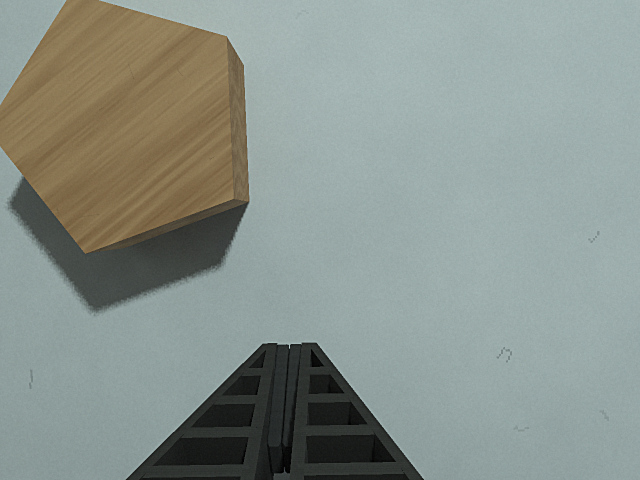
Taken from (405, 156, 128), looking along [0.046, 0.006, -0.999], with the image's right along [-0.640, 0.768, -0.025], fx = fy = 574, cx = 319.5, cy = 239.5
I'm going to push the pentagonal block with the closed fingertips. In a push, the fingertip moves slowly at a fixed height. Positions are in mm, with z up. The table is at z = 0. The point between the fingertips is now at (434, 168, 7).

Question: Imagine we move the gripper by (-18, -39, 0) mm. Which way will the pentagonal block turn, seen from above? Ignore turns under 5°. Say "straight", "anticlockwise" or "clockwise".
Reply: anticlockwise
